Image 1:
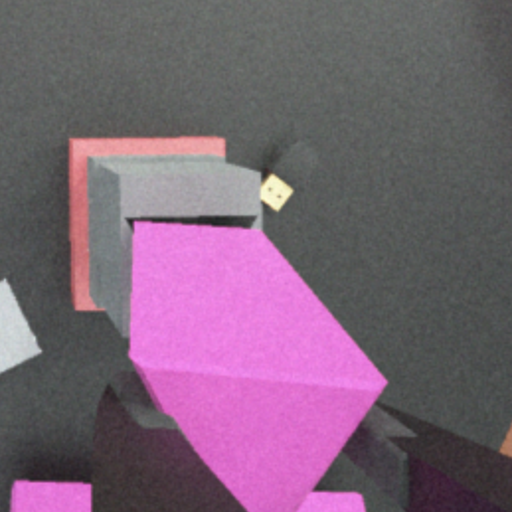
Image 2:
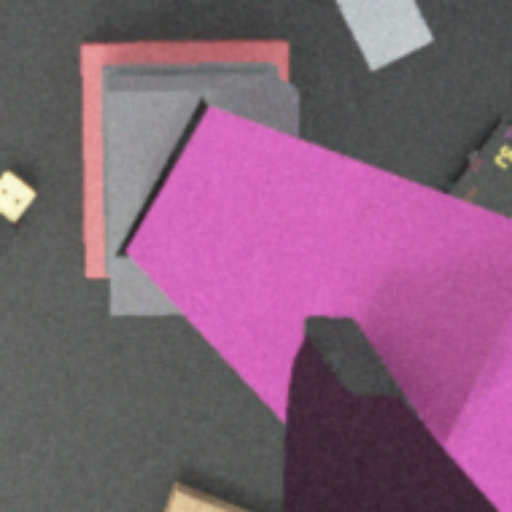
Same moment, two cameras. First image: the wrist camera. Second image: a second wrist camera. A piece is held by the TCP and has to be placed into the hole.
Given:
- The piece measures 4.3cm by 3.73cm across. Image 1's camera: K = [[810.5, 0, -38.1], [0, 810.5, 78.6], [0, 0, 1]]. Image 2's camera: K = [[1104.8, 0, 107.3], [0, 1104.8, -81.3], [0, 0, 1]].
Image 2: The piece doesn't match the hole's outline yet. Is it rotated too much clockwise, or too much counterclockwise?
It's rotated too much clockwise.

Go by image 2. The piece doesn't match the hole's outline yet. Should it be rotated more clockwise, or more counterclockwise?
It should be rotated more counterclockwise.
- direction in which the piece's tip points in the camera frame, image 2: [-0.21, 0.05, 0.98]
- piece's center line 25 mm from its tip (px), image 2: (237, 221)
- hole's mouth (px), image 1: (191, 254)
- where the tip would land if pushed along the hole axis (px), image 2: (205, 198)

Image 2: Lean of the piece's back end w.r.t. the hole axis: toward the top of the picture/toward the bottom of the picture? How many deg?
0°
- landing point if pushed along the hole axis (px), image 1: (191, 257)
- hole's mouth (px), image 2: (204, 201)

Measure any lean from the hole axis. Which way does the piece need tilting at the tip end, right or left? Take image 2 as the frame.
Right
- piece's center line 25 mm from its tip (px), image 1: (200, 276)
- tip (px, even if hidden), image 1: (194, 260)
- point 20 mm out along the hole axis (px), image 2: (211, 218)
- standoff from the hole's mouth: 4 mm
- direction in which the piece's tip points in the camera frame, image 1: [0.21, 0.01, 0.98]
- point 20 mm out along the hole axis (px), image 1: (208, 267)
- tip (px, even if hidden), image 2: (206, 201)

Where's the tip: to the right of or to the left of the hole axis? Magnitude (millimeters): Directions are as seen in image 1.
0 mm
